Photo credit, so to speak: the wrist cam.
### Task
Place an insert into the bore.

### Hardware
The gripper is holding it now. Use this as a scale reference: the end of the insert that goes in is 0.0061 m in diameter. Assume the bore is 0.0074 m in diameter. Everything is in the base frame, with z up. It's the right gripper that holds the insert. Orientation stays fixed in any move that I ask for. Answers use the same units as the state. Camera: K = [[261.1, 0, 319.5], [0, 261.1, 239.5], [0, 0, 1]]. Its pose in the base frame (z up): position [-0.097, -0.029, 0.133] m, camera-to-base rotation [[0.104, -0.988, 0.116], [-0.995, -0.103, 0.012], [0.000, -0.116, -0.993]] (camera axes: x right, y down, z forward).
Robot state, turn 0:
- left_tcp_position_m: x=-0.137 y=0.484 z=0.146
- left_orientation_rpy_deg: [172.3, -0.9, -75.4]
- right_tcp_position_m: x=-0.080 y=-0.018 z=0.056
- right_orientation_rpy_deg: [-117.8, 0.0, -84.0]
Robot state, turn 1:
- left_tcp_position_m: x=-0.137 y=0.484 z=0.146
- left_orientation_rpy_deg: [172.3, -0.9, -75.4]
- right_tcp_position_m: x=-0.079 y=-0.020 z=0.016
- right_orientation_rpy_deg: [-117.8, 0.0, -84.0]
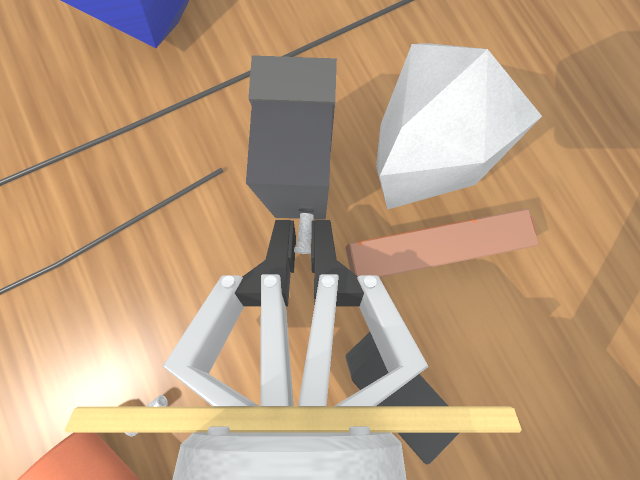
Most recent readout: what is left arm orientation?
[172.3, -0.9, -75.4]
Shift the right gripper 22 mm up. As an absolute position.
x=-0.079 y=-0.020 z=0.038
